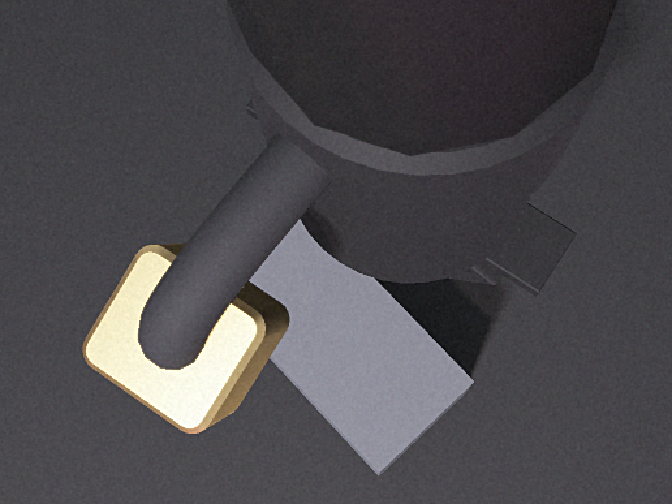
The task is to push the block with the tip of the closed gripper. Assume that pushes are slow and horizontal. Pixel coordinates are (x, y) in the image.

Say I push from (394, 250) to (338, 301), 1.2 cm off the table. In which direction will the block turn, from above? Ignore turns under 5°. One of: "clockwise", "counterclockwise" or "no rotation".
counterclockwise
